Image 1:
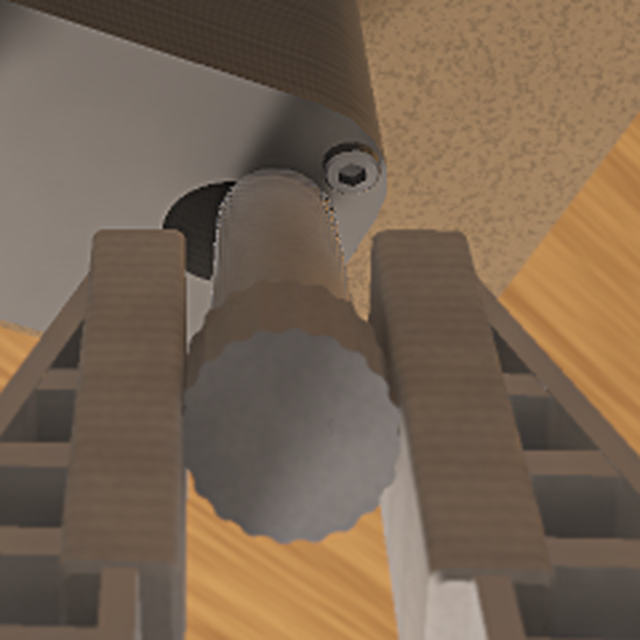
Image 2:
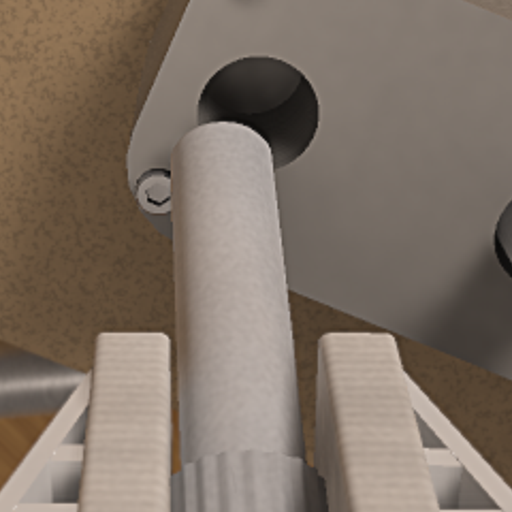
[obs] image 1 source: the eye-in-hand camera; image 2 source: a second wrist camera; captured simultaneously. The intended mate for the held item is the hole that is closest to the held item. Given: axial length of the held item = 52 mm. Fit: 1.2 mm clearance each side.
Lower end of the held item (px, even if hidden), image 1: (276, 223)
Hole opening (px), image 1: (231, 233)
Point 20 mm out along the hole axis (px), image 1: (238, 391)
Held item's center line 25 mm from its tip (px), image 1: (281, 304)
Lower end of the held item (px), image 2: (220, 153)
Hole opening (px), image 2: (257, 114)
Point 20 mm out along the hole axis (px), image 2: (266, 174)
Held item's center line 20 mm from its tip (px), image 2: (230, 297)
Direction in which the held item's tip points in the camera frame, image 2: [0.02, -0.71, 0.70]
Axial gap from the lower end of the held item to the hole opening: 2.6 mm
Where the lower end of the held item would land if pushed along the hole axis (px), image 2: (219, 146)
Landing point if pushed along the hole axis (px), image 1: (274, 205)
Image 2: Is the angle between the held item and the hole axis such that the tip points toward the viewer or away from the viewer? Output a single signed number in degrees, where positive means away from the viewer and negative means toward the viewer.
-28
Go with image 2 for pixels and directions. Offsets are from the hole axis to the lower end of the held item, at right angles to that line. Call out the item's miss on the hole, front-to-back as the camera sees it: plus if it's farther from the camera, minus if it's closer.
+3.4 mm
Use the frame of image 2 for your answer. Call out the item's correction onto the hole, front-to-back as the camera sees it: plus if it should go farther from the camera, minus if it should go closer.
-3.4 mm
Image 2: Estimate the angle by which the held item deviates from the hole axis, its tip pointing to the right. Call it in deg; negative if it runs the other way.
0
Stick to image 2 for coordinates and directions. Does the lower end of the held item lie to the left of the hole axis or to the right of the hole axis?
Left
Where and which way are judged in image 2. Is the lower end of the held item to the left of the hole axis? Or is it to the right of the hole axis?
Left
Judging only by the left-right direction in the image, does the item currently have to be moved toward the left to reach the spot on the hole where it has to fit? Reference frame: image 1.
Yes
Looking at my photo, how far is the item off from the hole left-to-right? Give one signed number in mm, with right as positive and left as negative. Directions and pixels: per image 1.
+4.5 mm
